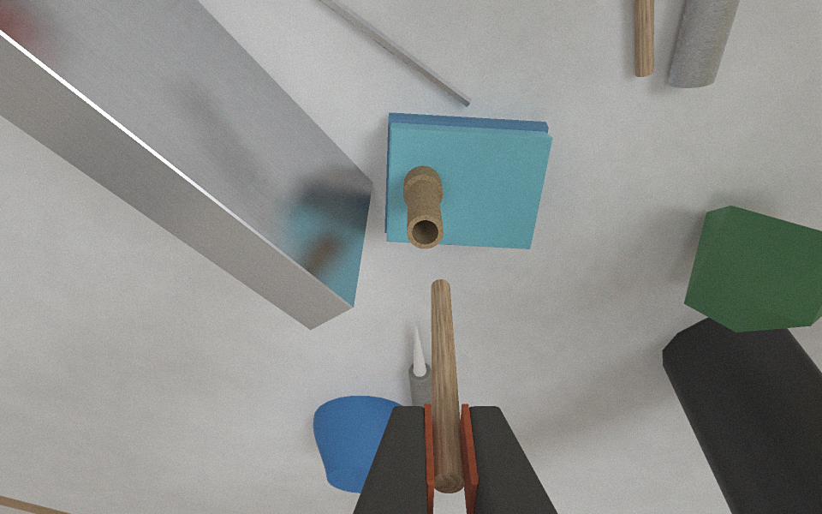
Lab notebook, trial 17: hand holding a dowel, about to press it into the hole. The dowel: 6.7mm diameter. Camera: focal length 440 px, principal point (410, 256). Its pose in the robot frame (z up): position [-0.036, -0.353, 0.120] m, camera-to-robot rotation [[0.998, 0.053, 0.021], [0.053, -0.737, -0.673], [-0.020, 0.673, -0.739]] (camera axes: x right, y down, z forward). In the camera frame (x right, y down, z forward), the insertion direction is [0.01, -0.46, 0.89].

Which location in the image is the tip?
(440, 287)
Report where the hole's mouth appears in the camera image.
(425, 232)
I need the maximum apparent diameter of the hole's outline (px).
27 px
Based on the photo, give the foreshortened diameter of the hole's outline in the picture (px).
24 px
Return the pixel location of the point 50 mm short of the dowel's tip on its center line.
(444, 393)
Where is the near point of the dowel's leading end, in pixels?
(439, 279)
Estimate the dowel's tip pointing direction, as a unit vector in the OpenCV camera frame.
[0.04, -0.47, 0.88]
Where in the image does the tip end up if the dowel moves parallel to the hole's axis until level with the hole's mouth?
(440, 286)
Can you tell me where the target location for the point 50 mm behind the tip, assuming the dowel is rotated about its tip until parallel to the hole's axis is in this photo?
(451, 391)
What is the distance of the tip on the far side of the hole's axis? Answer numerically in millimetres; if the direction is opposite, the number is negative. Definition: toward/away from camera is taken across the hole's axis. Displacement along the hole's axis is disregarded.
+21.4
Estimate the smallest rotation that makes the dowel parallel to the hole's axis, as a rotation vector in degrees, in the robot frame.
[-1, 2, 0]
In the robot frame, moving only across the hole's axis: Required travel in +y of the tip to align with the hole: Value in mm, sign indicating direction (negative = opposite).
+19.9
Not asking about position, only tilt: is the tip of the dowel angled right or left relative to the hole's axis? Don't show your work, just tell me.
Right
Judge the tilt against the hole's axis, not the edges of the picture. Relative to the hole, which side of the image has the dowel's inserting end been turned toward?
Right
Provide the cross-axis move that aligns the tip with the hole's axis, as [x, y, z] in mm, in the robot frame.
[-6.9, 19.9, -5.3]
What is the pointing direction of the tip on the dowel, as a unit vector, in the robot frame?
[0.03, -0.24, -0.97]
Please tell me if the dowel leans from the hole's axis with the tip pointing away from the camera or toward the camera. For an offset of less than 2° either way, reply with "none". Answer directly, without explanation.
none
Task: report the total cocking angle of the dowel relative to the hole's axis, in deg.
2°
